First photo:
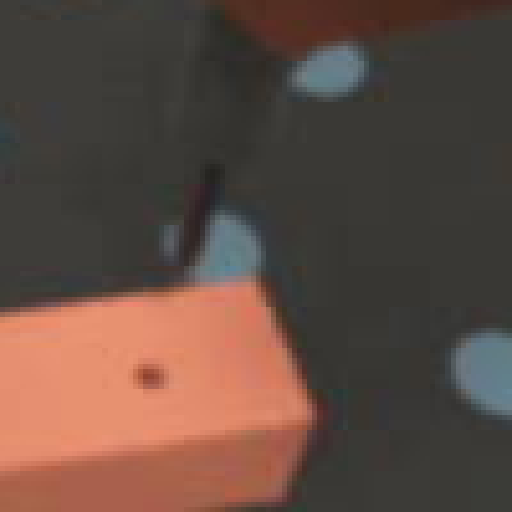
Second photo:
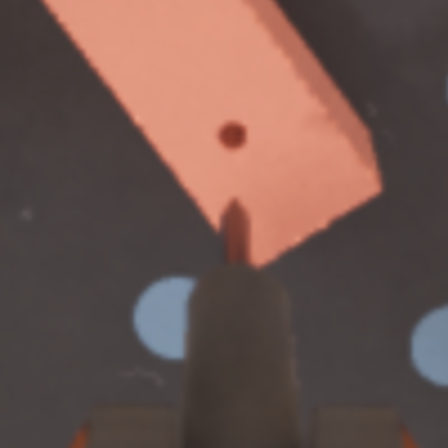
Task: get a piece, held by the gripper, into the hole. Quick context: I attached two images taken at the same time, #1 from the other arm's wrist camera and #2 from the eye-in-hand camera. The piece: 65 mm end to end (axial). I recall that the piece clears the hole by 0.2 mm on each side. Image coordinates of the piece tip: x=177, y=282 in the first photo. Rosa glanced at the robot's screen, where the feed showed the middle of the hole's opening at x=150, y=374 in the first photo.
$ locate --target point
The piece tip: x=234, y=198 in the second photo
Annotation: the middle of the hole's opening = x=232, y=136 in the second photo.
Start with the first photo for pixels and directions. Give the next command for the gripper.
It's lined up and straight, so slide it straight in.
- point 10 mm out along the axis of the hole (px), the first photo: x=167, y=316
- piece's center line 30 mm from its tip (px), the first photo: x=240, y=62
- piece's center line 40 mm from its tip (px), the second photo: x=241, y=432
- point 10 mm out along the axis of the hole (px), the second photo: x=233, y=175
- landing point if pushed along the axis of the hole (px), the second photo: x=232, y=136
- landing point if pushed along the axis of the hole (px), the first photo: x=150, y=374
